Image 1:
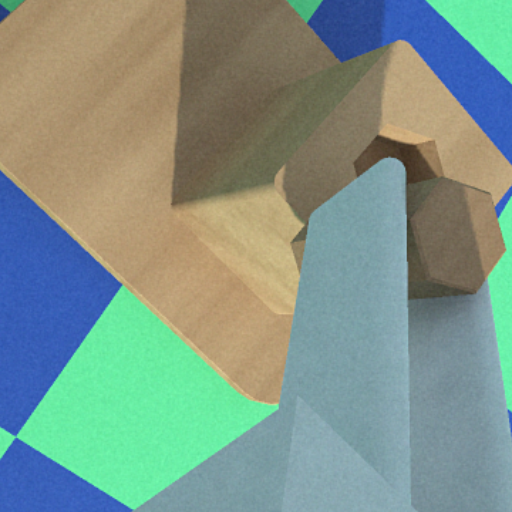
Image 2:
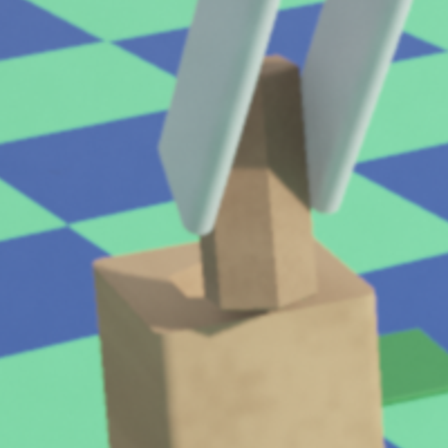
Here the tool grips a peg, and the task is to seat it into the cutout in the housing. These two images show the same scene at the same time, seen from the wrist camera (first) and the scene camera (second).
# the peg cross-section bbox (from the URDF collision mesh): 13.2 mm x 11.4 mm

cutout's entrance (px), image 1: (402, 178)
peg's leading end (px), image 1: (333, 255)
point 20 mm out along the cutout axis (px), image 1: (486, 163)
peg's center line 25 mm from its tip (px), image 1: (450, 236)
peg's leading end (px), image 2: (260, 297)
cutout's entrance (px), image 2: (231, 276)
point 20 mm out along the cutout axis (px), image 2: (219, 116)
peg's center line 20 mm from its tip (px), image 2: (246, 126)
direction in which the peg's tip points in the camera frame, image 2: [0.06, 0.98, 0.20]
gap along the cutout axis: 2.8 mm
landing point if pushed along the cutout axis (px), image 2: (262, 320)
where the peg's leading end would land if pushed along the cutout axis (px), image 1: (324, 256)
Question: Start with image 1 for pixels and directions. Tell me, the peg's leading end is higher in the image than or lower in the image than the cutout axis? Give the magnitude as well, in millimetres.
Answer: lower, 8.8 mm
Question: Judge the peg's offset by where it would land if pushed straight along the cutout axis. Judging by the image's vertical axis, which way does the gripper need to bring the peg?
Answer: Up
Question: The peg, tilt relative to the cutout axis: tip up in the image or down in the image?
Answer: down
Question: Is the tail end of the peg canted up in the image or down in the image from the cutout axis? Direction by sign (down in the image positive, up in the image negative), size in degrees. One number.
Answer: -2.3
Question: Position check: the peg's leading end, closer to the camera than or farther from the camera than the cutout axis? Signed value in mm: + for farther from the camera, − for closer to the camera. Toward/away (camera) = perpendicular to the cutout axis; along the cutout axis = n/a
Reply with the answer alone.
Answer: -13.2
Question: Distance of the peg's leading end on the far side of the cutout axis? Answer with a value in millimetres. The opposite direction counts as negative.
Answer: -13.2
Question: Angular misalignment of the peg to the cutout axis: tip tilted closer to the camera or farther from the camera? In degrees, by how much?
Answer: closer, 4.2°
